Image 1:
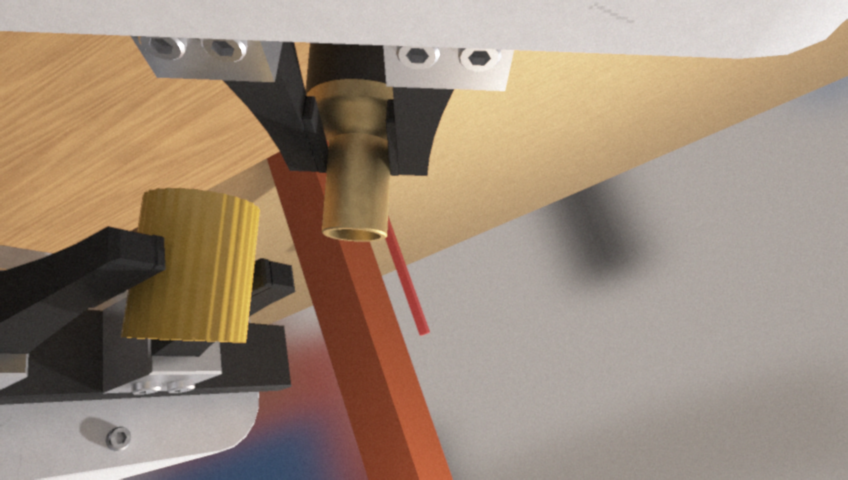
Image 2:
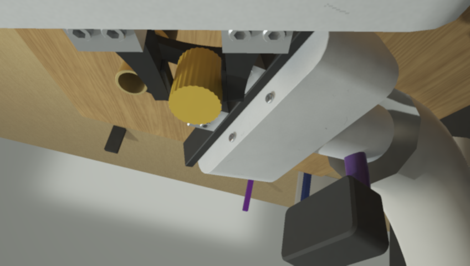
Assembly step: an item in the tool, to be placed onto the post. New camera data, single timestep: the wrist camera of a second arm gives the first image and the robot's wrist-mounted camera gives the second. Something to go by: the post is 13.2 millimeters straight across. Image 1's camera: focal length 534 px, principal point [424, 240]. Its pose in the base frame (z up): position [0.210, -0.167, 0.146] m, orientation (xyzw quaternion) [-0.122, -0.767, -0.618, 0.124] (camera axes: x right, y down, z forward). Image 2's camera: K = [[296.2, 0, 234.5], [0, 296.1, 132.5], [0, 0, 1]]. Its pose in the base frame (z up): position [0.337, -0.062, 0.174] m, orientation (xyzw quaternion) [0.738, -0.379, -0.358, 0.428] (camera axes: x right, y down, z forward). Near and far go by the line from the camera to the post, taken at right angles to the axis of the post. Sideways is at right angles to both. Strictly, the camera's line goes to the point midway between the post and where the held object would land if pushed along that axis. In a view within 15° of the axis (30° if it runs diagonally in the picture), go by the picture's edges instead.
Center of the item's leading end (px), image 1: [203, 204]
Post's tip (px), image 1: [354, 235]
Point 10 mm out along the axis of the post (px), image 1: [351, 284]
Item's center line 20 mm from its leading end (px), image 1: [187, 326]
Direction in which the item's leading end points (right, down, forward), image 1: [0.04, -0.98, 0.21]
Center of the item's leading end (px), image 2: [201, 67]
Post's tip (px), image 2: [131, 83]
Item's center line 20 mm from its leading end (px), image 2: [195, 102]
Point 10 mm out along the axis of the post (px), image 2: [125, 99]
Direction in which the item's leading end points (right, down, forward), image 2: [0.02, -0.74, 0.67]
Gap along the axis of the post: 0.2 mm
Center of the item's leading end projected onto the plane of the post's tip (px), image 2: [201, 67]
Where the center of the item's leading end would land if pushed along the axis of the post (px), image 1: [203, 203]

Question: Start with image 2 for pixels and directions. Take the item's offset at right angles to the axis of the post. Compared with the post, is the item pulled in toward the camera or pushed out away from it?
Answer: Pulled in

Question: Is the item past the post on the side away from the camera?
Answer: No

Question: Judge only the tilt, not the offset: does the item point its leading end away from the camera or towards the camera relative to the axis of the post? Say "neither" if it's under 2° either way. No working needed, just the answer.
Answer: neither

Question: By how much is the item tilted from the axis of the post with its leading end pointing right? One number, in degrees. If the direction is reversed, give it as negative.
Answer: 0

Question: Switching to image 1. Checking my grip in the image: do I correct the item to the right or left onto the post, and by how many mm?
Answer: Right, 27.1 mm

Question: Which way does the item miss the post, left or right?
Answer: left
